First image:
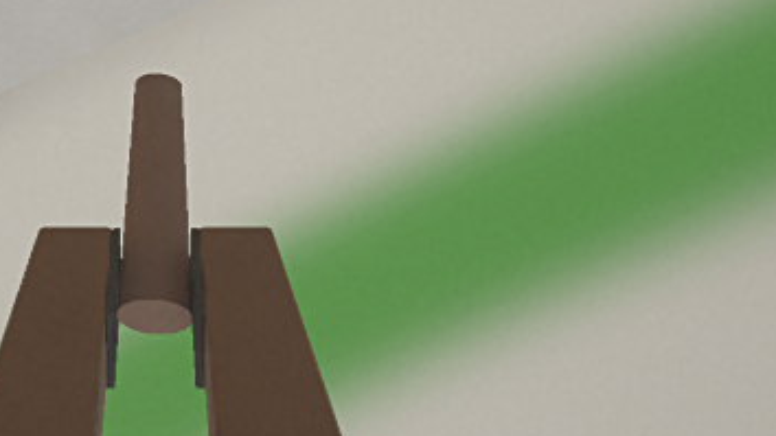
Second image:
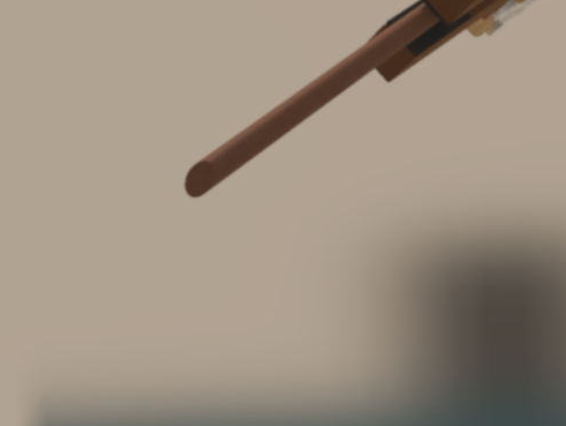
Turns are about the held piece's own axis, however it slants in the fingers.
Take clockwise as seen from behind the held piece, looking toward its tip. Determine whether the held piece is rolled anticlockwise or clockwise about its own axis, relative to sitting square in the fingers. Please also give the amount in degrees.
5 degrees clockwise
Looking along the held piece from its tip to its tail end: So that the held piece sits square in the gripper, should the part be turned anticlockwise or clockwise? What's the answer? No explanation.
clockwise
